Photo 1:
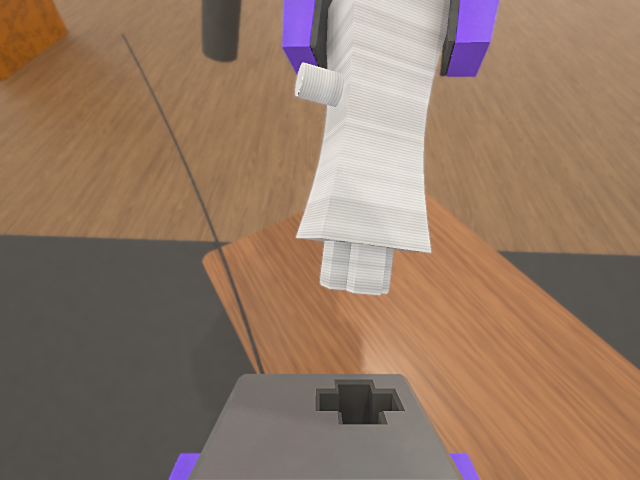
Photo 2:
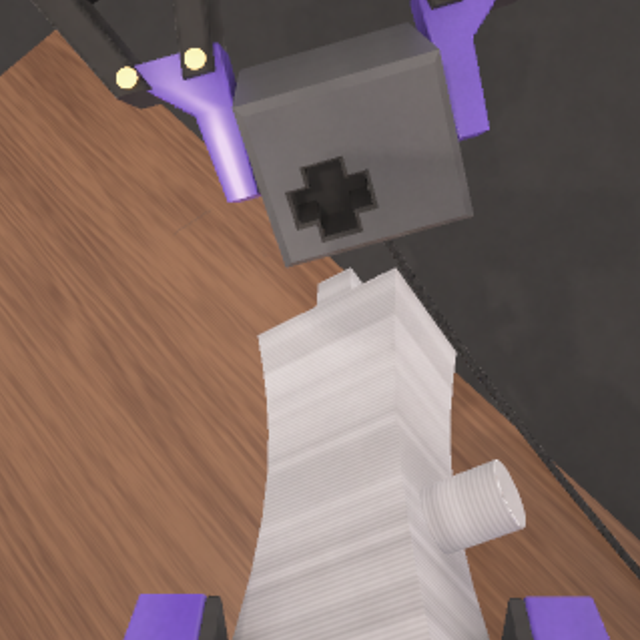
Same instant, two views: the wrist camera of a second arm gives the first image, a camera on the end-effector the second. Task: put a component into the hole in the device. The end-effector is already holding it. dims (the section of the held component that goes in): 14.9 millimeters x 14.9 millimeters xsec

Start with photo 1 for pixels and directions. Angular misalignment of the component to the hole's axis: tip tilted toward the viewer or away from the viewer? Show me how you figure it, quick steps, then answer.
If it were straight, the component would be seen about 79° from end-on
It's seen about 84° from end-on
Its tail end leans 84 - 79 = 5° away from the viewer, so its tip points toward the viewer
So: toward
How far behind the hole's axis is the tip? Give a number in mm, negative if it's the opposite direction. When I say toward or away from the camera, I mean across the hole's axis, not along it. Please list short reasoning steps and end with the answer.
Photo 1: tip at [353, 289], hole at [357, 398]
Photo 2: tip at [356, 303], hole at [332, 200]
Let g be the gap along the axis, d the offset away from photo 1's camera, and s the offset to the right in photo 1
s ≈ -1.0 mm
In photo 1 it looks 23.1 mm out along the axis: 0.88 g + 0.47 d = 23.1
In photo 2 it looks 18.7 mm out along the axis: 0.41 g + 0.91 d - 0.03 s = 18.7
Solving: g = 20.1 mm, d = 11.4 mm
So: 11.4
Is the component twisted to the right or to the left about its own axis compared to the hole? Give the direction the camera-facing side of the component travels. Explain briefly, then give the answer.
Across its tip, its midline runs from [325, 286] to [380, 291]
Matched to the hole, that would run from [323, 285] to [383, 293]
So it's rolled about 18° to the right
So: right
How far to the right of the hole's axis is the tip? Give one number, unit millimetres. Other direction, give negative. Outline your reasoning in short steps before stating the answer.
Tip at [353, 289], hole at [357, 398]
Gap along the axis ≈ 20.0 mm
Pushed straight in, it lands at [353, 373]
Its miss has a component of 4.6 px to the left
Scale that way ≈ 4.59 px/mm
Offset = 4.6 / 4.59 = 1.0 mm
So: -1.0
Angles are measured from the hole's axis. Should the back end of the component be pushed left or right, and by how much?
Left, 6°
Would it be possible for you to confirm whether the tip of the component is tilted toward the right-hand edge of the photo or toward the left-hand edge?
It is tilted toward the left-hand edge.
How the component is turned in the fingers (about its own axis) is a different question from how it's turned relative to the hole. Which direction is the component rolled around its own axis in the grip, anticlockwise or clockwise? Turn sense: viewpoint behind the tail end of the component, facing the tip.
anticlockwise
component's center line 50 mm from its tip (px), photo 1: [377, 82]
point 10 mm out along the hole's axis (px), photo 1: [357, 350]
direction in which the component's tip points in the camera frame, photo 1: [-0.12, 0.99, -0.05]
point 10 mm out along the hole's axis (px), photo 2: [336, 221]
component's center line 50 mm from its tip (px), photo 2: [363, 585]
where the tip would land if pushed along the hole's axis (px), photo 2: [345, 250]
